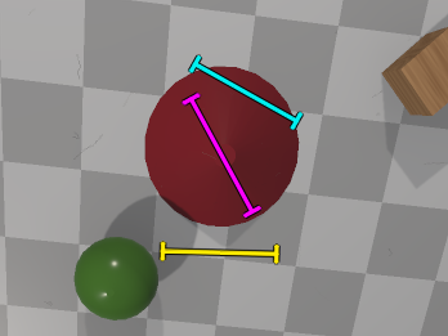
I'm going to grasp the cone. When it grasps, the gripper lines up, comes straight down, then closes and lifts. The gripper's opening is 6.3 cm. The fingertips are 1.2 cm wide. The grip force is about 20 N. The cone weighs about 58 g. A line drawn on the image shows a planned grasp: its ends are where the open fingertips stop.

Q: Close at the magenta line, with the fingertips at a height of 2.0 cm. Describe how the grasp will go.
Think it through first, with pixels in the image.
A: Open fingertips: (191, 99) and (252, 211)
Way in: clear.
The fingers overlap it by 1.2 cm from their tips.
They meet a corner or a slope.
That's too steep for friction to hold.
Answer: It slips out of the fingers as they lift.
